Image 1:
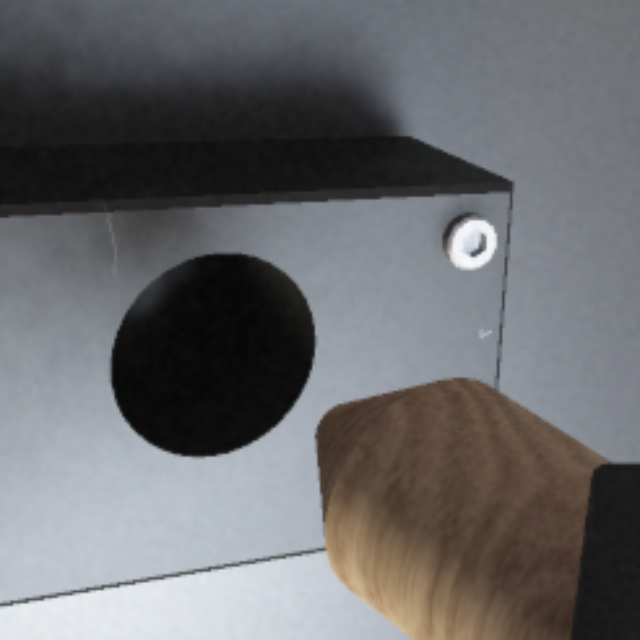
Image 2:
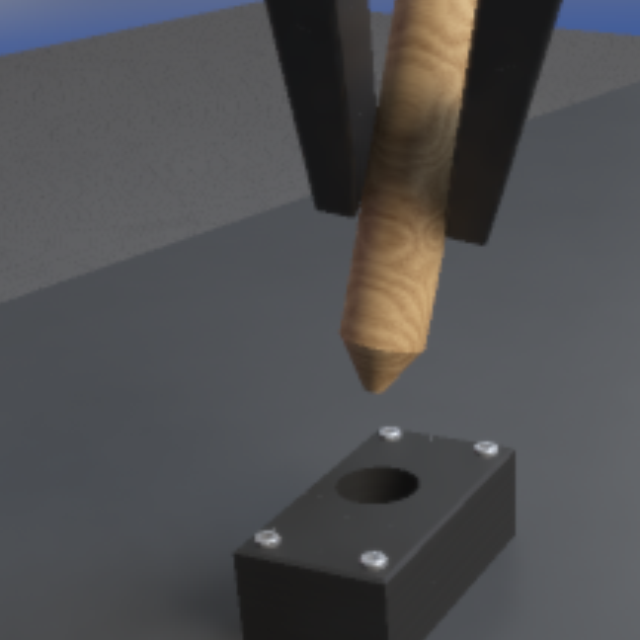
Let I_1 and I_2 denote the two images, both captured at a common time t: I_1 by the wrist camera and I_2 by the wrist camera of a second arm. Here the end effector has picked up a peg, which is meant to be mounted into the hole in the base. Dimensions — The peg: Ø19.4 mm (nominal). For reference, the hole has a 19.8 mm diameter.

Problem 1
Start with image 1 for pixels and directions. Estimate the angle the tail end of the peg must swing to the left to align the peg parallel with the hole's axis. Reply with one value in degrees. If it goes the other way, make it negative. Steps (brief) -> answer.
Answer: Tip at (337, 427)
20 mm back along its center line: (492, 536)
If it were straight, that would be at (450, 513)
The difference has a component of 46.8 px to the right
At about 12.08 px/mm, that's 46.8 / 12.08 = 3.9 mm
Its tail end leans asin(3.9 / 20) = 11° that way, so its tip points to the left
So: 11
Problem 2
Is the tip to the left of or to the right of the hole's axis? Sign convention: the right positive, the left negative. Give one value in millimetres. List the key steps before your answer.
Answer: Tip at (337, 427), hole at (216, 355)
Gap along the axis ≈ 23.0 mm
Pushed straight in, it lands at (233, 348)
Its miss has a component of 17.3 px to the right
Scale that way ≈ 10.55 px/mm
Offset = 17.3 / 10.55 = 1.6 mm
So: 1.6
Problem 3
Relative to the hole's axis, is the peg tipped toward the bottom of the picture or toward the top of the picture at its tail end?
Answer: Down
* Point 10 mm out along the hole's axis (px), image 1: (258, 388)
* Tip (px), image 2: (373, 390)
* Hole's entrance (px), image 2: (377, 485)
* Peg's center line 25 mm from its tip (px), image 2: (392, 280)
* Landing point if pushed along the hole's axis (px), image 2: (378, 481)
